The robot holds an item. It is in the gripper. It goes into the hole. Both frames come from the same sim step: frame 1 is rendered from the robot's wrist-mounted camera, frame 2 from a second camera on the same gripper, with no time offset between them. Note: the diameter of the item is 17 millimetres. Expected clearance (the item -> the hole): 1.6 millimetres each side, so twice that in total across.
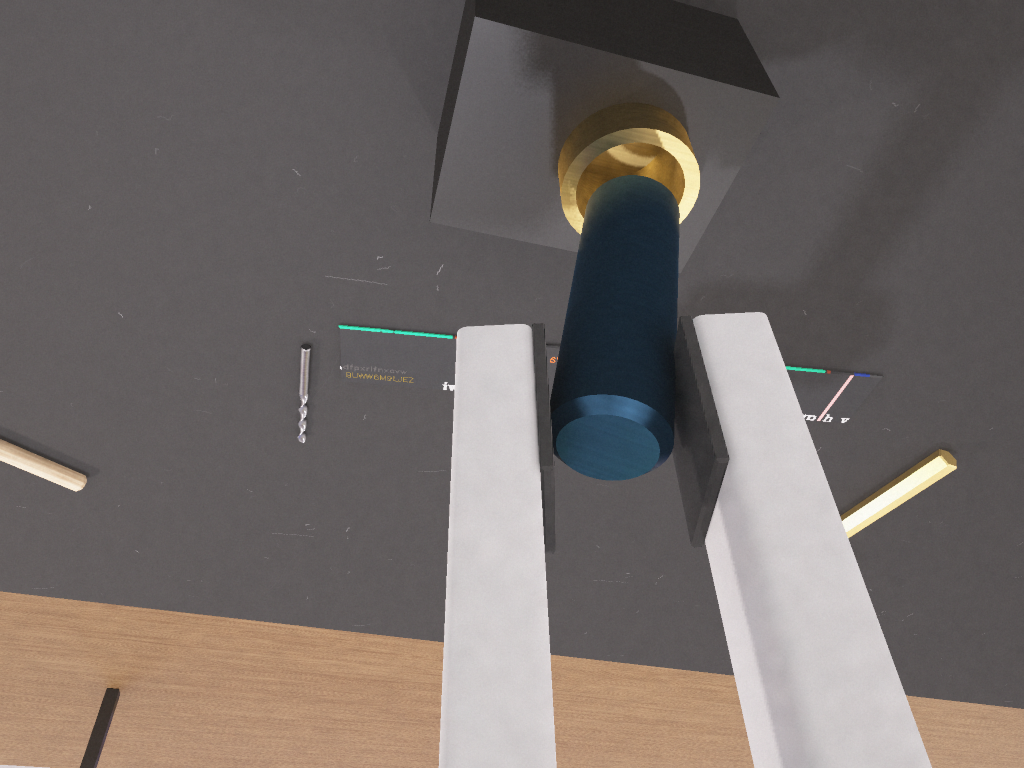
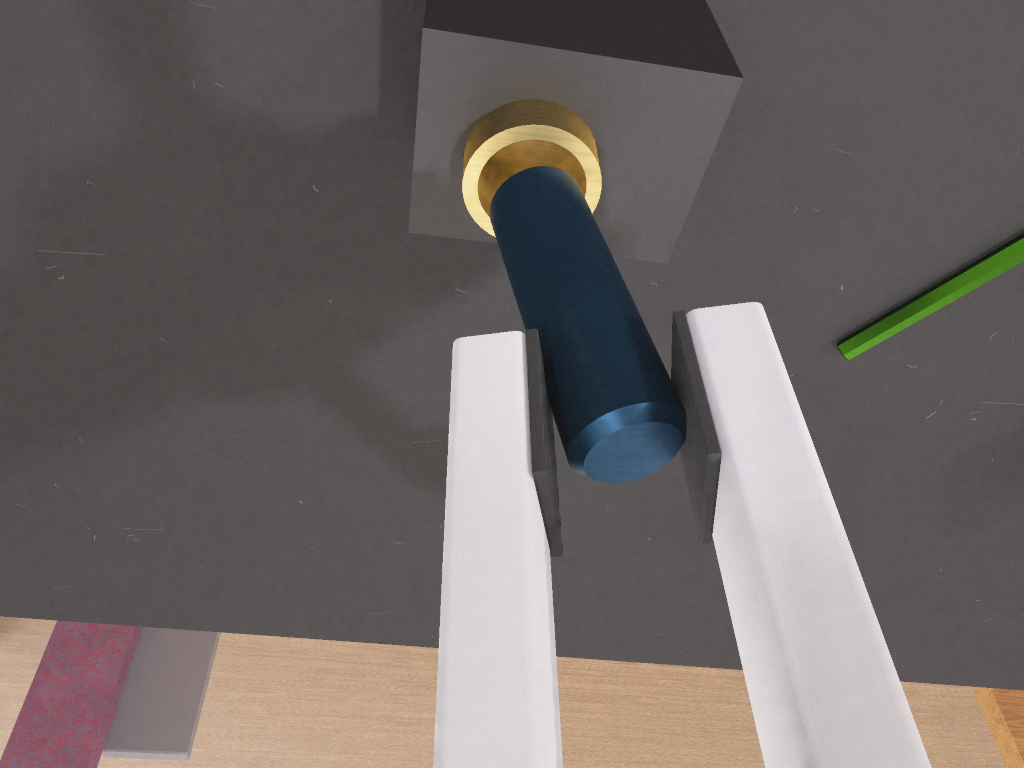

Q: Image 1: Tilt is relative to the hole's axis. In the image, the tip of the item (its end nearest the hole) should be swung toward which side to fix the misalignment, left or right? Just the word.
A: left
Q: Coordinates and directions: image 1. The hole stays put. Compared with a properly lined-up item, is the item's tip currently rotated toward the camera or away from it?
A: The tip is rotated 5.6° away from the camera.
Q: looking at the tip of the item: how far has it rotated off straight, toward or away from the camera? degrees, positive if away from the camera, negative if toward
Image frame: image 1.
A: +5.6°
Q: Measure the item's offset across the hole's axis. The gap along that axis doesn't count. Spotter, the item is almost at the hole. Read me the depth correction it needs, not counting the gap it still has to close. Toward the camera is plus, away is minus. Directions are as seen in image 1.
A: +0.7 mm
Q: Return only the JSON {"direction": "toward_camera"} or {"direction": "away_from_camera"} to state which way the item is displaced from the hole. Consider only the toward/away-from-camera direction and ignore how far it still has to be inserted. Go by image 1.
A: {"direction": "away_from_camera"}
